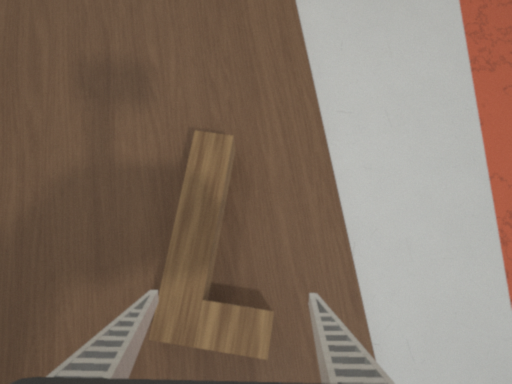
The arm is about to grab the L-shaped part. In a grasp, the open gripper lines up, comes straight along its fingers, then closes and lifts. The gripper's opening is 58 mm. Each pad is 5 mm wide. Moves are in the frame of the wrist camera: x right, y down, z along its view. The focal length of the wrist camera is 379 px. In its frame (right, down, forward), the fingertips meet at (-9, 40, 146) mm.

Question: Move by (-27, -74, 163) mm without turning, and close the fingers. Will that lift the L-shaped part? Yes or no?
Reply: Yes

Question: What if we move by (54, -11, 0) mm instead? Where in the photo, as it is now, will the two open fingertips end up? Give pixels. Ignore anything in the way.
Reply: (297, 268) and (449, 271)
